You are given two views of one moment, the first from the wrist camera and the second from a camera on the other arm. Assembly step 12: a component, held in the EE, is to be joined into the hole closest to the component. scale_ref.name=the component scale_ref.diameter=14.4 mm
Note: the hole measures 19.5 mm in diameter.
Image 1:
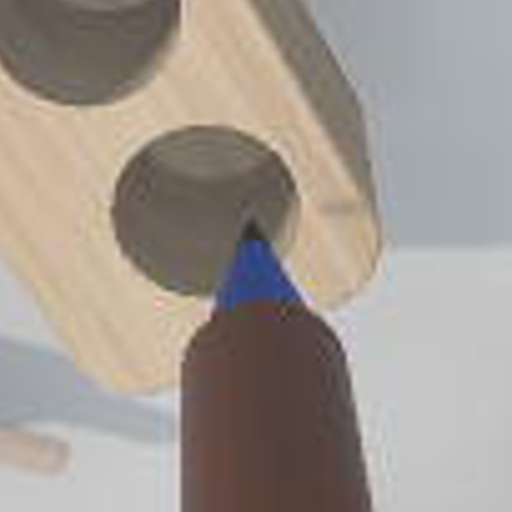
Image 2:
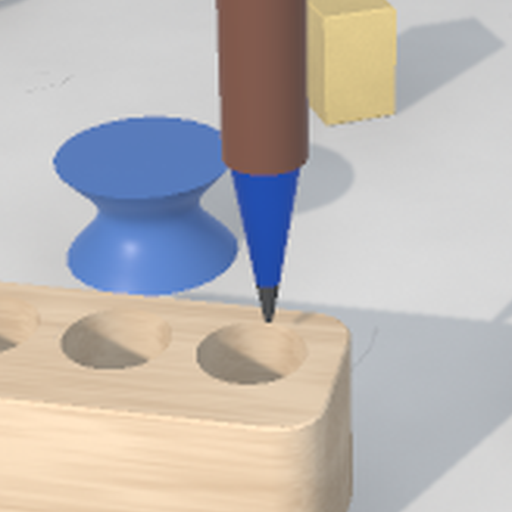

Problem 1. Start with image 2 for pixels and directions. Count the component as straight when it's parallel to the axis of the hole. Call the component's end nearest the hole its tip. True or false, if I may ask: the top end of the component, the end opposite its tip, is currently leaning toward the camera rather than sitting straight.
False
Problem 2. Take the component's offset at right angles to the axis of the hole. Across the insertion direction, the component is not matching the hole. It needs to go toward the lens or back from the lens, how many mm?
Toward the lens, 3 mm.
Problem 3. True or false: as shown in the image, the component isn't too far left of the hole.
True
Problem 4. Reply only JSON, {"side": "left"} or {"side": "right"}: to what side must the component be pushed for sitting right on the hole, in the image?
{"side": "left"}
